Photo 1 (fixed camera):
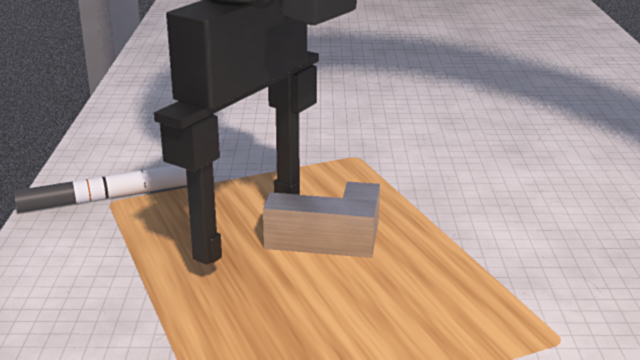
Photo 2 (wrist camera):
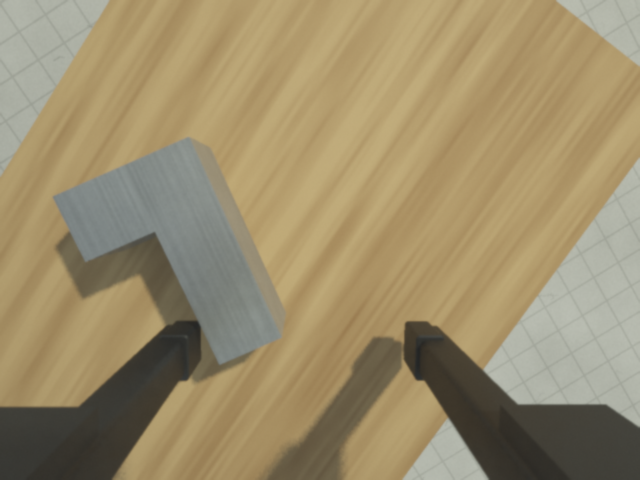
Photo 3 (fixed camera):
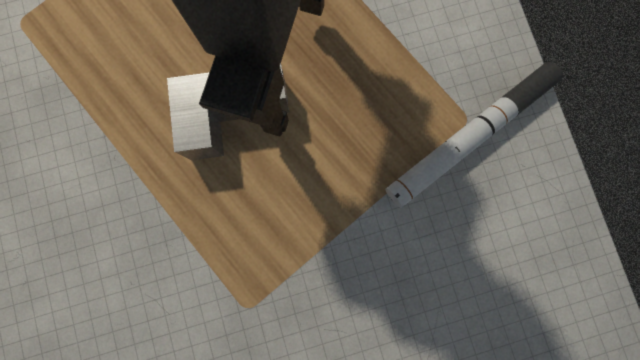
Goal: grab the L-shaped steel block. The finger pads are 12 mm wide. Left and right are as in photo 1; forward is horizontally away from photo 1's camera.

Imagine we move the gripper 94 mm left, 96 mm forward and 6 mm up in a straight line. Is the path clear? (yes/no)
yes
